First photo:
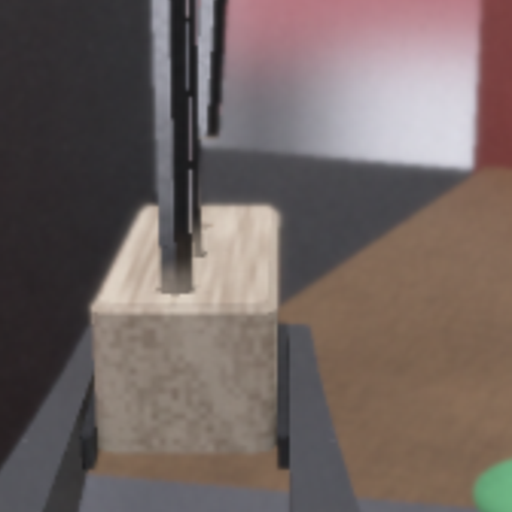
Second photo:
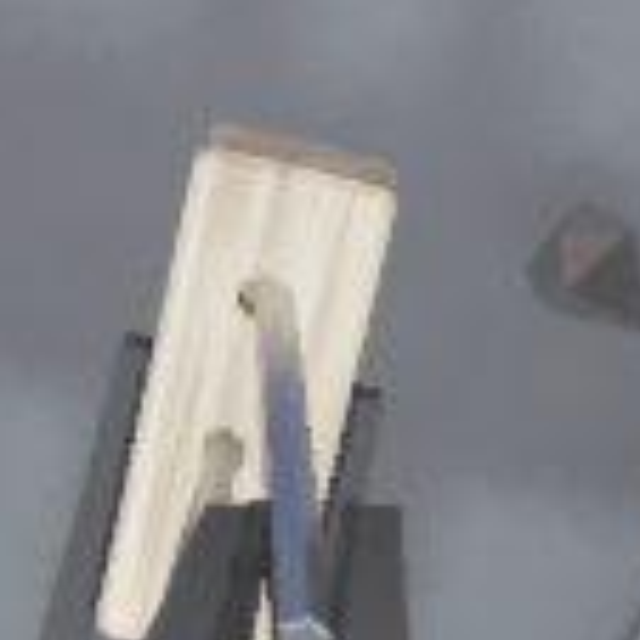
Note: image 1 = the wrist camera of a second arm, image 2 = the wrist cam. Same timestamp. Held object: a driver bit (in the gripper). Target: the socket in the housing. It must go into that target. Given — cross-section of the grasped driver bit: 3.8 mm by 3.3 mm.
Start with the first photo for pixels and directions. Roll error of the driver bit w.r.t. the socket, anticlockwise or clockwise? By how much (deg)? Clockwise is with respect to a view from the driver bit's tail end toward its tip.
Can't tell exactly from this view: probably between 11° clockwise and 22° anticlockwise. A closer look or another angle would help.
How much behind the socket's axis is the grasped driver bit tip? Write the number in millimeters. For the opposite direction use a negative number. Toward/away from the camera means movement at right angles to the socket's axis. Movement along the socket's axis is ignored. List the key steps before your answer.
The first photo: tip at (206, 137), socket at (195, 224)
The second photo: tip at (273, 297), socket at (258, 298)
Let g be the gap along the axis, d the offset away from the first photo's camera, and s the offset to the right in the first photo
s ≈ 1.6 mm
In the first photo it looks 11.1 mm out along the axis: 0.98 g + 0.22 d = 11.1
In the second photo it looks -0.5 mm out along the axis: 0.23 g - 0.97 d - 0.1 s = -0.5
Solving: g = 10.7 mm, d = 2.9 mm
So: +2.9
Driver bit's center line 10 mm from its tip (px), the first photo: (211, 58)
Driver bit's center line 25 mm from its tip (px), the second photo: (279, 372)
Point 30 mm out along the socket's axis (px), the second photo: (236, 378)
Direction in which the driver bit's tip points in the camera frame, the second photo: [-0.12, -0.34, 0.93]
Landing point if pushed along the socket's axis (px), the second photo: (279, 273)
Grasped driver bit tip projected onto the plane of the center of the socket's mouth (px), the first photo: (208, 220)
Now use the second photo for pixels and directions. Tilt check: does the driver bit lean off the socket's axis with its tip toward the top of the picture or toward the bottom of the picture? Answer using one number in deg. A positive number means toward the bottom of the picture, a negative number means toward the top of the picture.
-1
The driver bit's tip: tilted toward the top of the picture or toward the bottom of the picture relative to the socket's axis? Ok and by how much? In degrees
1° up
